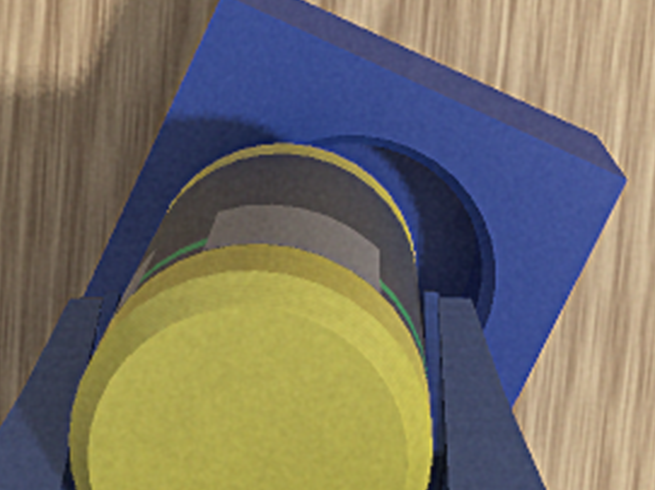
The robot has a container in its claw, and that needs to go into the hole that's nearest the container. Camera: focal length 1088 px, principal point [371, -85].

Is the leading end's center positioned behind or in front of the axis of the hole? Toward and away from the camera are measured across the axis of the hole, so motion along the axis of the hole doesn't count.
in front
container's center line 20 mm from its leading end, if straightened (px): [268, 354]
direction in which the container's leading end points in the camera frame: [0.00, -0.09, 1.00]
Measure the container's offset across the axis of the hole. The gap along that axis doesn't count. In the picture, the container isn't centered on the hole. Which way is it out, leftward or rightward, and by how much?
Leftward, 7.7 mm
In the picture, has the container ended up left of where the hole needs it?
Yes
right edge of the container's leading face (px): [396, 276]
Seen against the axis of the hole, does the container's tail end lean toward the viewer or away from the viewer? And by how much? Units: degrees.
0 degrees
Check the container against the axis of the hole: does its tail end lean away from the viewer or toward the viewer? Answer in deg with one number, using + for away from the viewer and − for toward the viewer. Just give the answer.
0
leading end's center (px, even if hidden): [285, 264]
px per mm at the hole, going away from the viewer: 8.0
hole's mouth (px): [351, 276]
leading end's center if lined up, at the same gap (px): [349, 311]
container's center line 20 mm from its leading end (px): [268, 354]
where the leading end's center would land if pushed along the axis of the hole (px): [291, 232]
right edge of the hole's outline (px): [482, 290]
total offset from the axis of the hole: 9.0 mm
